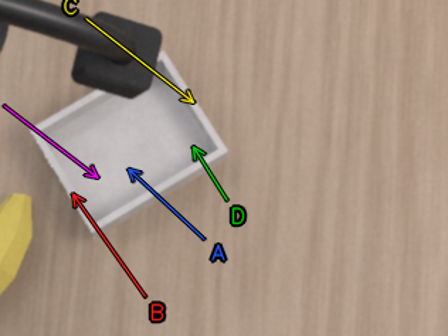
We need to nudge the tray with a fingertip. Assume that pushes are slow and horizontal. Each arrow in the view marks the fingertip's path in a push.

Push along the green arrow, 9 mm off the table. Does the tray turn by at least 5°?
Yes

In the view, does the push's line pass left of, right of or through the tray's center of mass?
Right of it

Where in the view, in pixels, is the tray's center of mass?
(129, 145)

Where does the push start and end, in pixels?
From (227, 200) to (193, 147)
